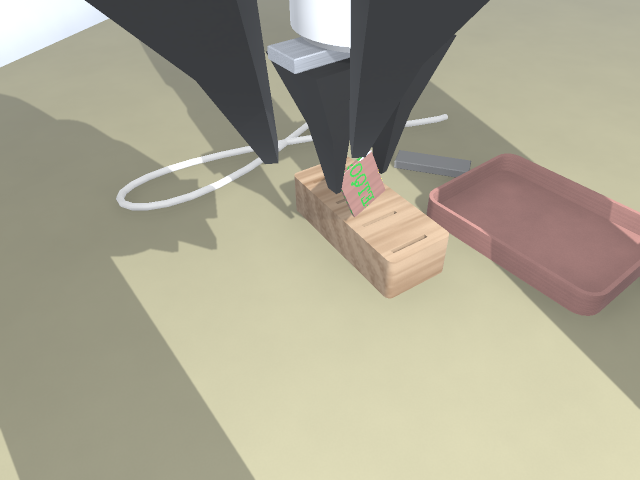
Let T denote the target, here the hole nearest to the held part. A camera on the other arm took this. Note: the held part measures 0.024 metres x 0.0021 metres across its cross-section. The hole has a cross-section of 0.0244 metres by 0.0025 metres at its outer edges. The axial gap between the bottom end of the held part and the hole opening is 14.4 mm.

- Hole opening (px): (379, 218)
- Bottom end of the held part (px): (369, 203)
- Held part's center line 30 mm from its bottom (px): (354, 166)
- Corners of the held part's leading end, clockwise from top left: (352, 215), (383, 188), (385, 190), (354, 217)
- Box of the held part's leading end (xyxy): [352, 188, 385, 217]
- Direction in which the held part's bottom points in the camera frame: [0.33, 0.59, 0.73]
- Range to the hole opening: 29.7 cm
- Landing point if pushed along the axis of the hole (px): (368, 223)
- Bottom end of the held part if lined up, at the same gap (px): (380, 198)
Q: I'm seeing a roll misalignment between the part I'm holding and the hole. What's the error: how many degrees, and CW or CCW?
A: 3.9° CCW
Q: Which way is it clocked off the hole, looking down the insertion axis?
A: Counterclockwise
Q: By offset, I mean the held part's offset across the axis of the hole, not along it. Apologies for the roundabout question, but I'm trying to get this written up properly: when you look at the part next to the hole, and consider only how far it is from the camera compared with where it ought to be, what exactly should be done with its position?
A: Move it farther from the camera
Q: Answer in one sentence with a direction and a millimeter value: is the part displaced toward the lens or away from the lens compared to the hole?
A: It is displaced 4.7 mm toward the lens.
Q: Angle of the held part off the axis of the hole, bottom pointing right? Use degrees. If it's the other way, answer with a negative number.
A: 16.7
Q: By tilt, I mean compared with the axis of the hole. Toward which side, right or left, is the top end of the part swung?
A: left
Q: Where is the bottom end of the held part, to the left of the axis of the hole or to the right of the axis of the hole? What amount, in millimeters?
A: Left, 6.4 mm
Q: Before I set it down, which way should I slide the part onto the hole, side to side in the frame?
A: Right
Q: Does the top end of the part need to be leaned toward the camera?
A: No
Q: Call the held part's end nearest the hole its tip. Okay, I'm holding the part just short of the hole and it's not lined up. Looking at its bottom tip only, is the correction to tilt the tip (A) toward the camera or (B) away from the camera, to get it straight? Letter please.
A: A
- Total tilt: 21.5 degrees
